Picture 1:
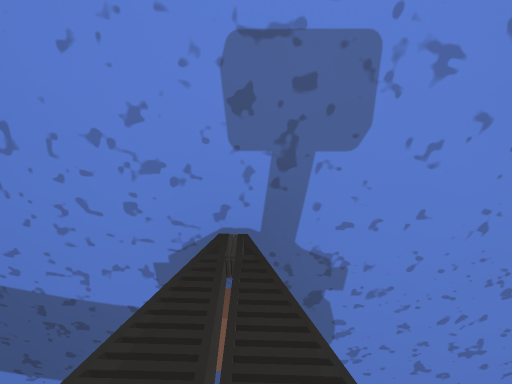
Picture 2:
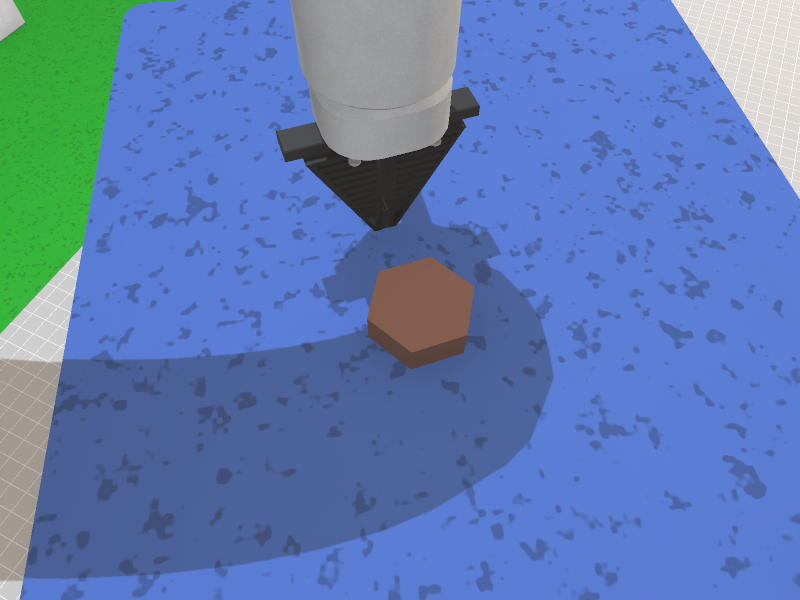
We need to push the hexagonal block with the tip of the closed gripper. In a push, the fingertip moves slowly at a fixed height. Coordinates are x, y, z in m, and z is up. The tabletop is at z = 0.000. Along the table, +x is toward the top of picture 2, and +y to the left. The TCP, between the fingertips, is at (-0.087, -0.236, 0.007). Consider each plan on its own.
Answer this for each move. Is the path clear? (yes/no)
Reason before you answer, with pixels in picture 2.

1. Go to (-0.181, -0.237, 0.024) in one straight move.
Path of the gripper's tip: (382, 221) to (380, 375)
Height above the table: 0.007 m to 0.024 m
After 0.033 m, a finger hits the hexagonal block at (378, 271).
Answer: no

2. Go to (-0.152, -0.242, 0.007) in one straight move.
Path of the gripper's tip: (382, 221) to (392, 333)
Height above the table: 0.007 m to 0.007 m
After 0.031 m, a finger hits the hexagonal block at (382, 270).
Answer: no
